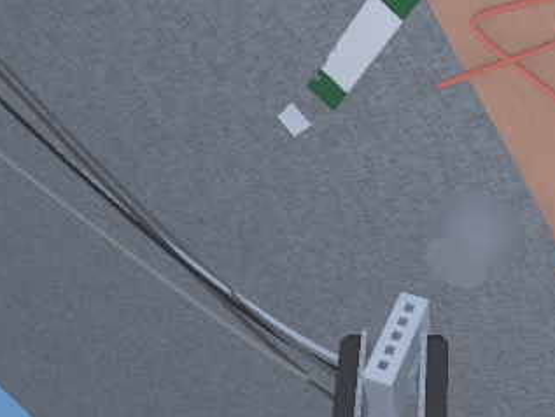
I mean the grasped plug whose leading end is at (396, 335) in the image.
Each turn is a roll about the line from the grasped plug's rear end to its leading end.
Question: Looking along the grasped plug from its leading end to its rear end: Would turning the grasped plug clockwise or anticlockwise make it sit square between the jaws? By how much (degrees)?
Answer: 19 degrees anticlockwise
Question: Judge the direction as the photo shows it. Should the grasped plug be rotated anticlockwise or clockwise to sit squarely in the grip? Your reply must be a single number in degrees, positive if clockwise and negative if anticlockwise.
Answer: -19
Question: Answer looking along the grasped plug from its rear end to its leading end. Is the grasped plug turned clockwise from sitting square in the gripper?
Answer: no
